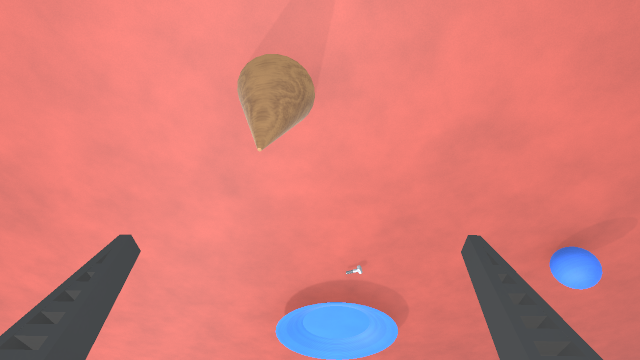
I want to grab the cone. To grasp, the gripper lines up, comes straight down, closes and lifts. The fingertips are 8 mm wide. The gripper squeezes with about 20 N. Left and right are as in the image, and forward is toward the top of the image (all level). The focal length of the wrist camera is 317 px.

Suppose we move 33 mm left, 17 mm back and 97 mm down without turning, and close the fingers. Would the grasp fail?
No
